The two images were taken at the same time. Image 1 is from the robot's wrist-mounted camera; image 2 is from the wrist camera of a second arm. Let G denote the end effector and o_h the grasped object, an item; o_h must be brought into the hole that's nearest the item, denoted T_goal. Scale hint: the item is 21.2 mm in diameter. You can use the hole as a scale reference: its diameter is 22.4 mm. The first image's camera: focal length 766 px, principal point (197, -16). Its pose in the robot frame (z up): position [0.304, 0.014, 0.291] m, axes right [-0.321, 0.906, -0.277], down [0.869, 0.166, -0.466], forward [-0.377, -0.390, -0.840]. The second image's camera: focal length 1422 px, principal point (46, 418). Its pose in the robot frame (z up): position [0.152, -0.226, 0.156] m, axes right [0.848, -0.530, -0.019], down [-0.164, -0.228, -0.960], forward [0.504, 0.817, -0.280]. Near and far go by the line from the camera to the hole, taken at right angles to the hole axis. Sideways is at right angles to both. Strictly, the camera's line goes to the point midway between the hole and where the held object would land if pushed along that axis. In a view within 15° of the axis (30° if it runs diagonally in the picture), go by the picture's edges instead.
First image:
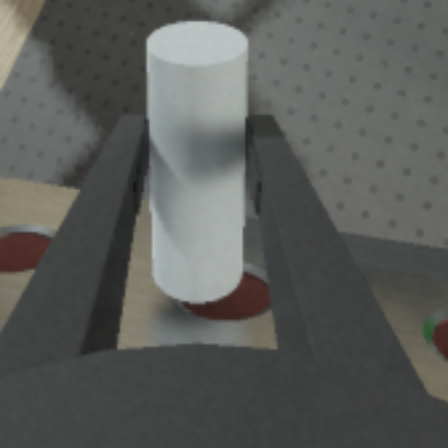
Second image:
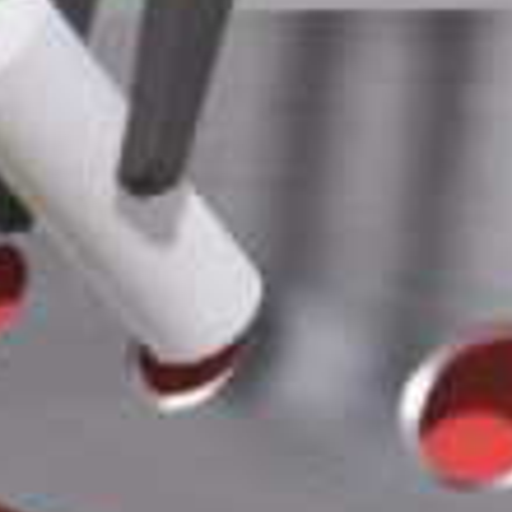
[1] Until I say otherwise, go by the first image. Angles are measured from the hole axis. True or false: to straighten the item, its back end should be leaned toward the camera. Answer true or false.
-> false
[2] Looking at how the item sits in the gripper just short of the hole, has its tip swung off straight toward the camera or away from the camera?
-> Its tip has swung 12° away from the camera.
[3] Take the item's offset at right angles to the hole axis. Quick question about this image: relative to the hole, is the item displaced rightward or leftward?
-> It's displaced leftward.
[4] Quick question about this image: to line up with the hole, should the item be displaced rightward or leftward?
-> It should be displaced rightward.
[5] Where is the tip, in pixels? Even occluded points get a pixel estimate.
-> (197, 269)
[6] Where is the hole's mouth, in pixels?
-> (225, 289)
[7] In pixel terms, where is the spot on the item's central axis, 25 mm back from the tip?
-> (197, 180)
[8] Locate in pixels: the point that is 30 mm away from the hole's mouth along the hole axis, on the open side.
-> (226, 169)
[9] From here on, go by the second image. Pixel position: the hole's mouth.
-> (188, 335)
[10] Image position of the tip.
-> (203, 312)
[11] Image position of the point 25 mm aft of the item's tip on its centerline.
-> (119, 209)
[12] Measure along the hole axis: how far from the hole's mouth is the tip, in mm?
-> 5.4 mm
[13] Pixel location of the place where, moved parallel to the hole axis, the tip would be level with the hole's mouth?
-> (221, 327)
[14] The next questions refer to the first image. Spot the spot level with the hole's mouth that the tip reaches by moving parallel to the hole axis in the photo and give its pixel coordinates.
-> (197, 290)
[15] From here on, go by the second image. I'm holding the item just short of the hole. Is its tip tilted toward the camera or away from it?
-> Toward the camera.
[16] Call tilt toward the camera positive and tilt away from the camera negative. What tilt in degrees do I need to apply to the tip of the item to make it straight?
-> -8°
